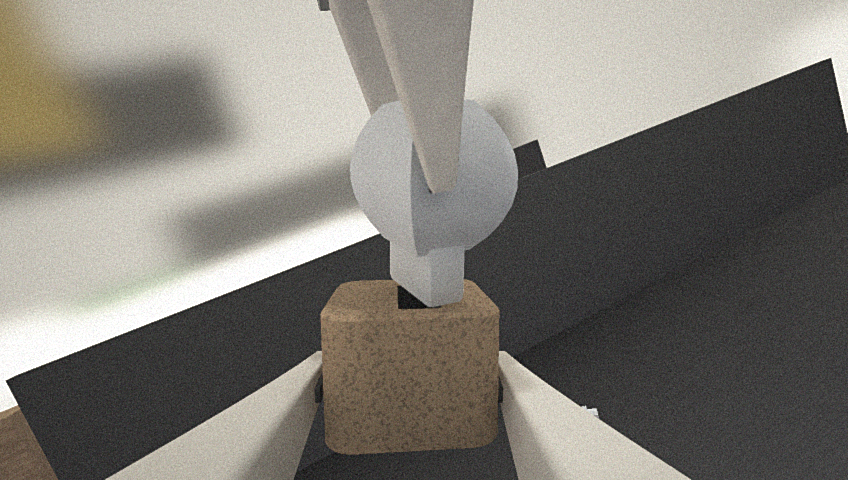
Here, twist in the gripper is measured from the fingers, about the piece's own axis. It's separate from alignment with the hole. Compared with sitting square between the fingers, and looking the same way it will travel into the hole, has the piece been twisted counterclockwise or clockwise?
counterclockwise

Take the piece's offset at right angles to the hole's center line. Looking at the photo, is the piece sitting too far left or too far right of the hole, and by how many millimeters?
Too far right, 2.0 mm

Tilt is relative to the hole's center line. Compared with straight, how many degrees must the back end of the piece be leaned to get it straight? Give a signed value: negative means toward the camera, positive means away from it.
+8°

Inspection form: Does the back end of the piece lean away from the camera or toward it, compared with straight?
The back end leans 8° toward the camera.

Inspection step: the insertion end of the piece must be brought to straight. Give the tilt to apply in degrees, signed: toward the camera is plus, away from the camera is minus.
8°

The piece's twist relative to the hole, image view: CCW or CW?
CCW

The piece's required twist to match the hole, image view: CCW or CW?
CW
